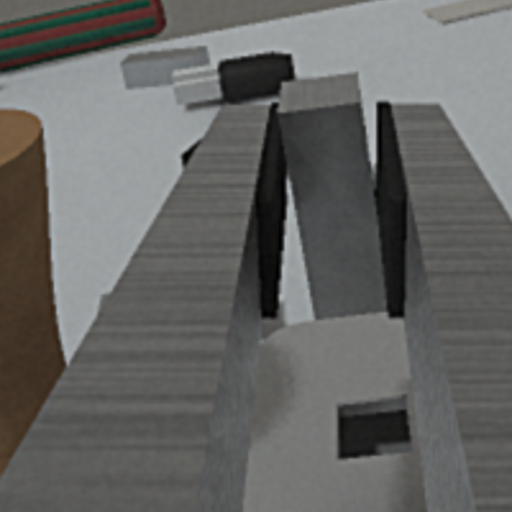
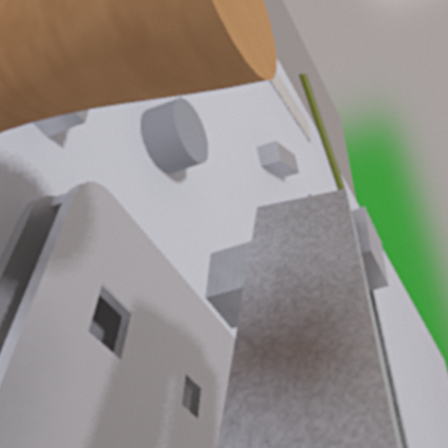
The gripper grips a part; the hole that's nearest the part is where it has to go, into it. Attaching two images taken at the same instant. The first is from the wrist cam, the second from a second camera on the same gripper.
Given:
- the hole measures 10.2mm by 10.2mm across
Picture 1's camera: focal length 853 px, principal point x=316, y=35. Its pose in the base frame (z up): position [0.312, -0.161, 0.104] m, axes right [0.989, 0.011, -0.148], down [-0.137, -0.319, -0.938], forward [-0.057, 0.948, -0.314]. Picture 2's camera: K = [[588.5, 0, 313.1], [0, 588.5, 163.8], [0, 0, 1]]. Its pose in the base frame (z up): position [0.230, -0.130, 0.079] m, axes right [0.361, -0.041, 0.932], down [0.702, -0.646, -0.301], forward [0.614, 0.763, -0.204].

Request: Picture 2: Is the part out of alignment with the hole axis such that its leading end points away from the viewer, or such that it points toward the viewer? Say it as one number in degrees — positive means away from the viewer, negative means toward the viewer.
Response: 0

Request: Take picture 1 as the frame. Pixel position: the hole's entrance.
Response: x=372, y=425

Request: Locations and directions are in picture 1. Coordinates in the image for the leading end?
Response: x=351, y=292

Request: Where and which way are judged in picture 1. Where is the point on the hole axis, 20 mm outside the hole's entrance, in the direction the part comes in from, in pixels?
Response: x=354, y=308

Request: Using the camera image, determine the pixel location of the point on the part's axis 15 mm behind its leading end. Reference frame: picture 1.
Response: x=335, y=194

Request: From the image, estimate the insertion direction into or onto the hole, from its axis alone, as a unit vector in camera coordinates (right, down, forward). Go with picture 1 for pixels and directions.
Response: [0.15, 0.94, 0.31]

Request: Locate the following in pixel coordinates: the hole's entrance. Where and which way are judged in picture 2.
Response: x=112, y=321

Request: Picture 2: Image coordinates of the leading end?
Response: x=220, y=290

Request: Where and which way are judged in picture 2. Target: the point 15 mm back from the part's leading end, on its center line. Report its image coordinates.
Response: x=298, y=268

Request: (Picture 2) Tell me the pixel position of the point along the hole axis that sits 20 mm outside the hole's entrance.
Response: x=208, y=294

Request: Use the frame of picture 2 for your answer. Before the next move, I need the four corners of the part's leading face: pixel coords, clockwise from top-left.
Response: x=210, y=253, x=234, y=284, x=231, y=329, x=205, y=297

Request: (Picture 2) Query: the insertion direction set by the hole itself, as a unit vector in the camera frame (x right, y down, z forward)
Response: [-0.93, 0.30, 0.20]

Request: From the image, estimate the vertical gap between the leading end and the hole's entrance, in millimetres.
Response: 22.5

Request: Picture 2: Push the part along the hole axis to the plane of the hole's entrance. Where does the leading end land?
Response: x=112, y=321

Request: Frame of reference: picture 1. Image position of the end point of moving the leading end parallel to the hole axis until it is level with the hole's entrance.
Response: x=373, y=425
